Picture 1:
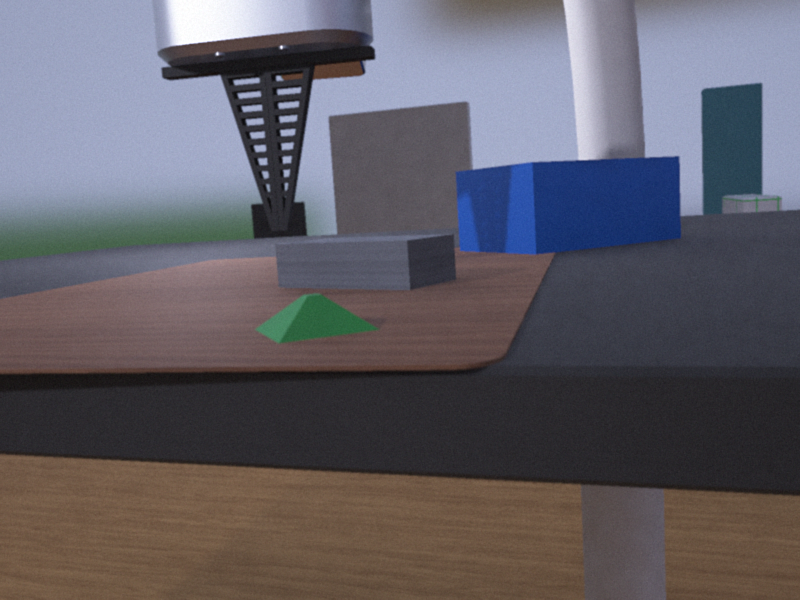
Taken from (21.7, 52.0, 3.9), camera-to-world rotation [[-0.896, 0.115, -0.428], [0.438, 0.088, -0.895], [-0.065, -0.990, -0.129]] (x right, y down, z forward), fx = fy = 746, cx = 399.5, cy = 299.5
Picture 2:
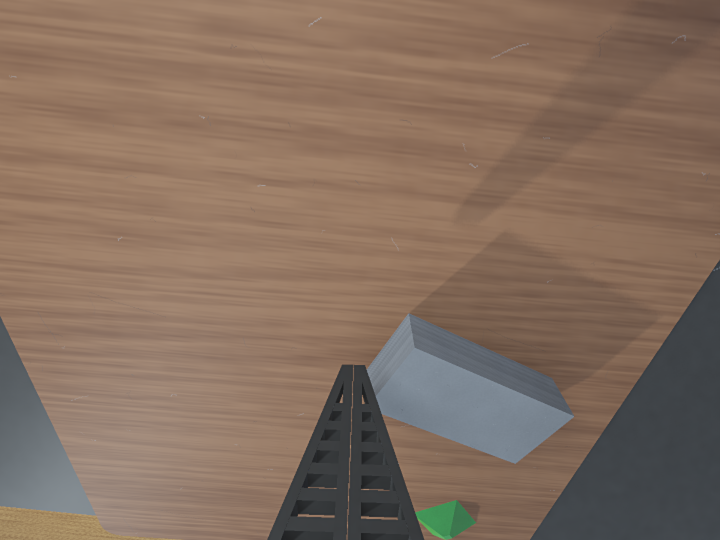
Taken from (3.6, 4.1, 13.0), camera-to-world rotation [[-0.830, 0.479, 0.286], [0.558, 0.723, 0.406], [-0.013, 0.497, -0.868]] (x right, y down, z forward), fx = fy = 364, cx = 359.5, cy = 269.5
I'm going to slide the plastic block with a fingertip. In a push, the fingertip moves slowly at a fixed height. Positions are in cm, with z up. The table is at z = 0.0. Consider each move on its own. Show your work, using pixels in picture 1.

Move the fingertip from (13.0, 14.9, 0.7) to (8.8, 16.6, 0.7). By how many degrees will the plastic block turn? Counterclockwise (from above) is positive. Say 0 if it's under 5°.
Center of mass: (363, 261)
Path: (235, 277) to (324, 271)
Looking along the push, its line passes 0.4 cm left of the center of mass.
The fingertip meets that side 50° from head-on, so it slides along it, and the force ends up left of the center of mass.
That turns it clockwise.
Answer: -16

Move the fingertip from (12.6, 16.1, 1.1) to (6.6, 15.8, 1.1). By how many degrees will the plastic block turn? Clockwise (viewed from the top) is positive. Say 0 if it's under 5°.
Center of mass: (363, 261)
Path: (247, 270) to (358, 259)
Looking along the push, its line passes 1.9 cm left of the center of mass.
Pushing on the left turns it clockwise.
Answer: 41

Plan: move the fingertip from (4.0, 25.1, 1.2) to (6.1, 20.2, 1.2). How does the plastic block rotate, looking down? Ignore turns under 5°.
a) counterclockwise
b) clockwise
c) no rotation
Center of mass: (363, 261)
Path: (498, 259) to (404, 259)
The line of the push goes through the center of mass.
That leaves almost no lever to turn it.
Answer: c

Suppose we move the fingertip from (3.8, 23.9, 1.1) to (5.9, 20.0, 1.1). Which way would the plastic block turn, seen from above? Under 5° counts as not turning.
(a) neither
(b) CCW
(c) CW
Center of mass: (363, 261)
Path: (487, 261) to (404, 261)
The line of the push goes through the center of mass.
That leaves almost no lever to turn it.
Answer: a

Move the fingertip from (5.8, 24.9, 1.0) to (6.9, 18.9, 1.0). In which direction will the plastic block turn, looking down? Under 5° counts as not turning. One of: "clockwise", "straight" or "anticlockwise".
Center of mass: (363, 261)
Path: (461, 267) to (377, 263)
The line of the push goes through the center of mass.
That leaves almost no lever to turn it.
Answer: straight

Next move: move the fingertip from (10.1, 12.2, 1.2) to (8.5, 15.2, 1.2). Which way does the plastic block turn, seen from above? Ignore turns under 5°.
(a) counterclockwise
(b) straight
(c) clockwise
Center of mass: (363, 261)
Path: (274, 261) to (321, 260)
The line of the push goes through the center of mass.
That leaves almost no lever to turn it.
Answer: b

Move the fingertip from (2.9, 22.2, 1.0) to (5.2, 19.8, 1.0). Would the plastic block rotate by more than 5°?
Center of mass: (363, 261)
Path: (484, 259) to (417, 261)
Looking along the push, its line passes 0.1 cm left of the center of mass.
That leaves almost no lever to turn it.
Answer: No.
